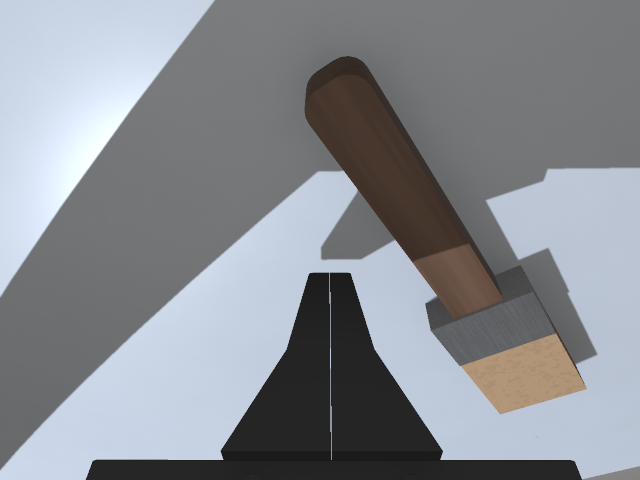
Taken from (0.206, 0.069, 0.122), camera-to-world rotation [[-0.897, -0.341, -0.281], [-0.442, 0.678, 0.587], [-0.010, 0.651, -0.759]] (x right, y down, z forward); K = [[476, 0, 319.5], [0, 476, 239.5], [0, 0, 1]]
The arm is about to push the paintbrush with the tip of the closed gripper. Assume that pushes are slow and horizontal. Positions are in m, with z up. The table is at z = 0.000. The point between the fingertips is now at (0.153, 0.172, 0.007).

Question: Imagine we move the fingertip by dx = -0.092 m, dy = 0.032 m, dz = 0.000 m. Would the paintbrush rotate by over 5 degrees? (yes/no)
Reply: no
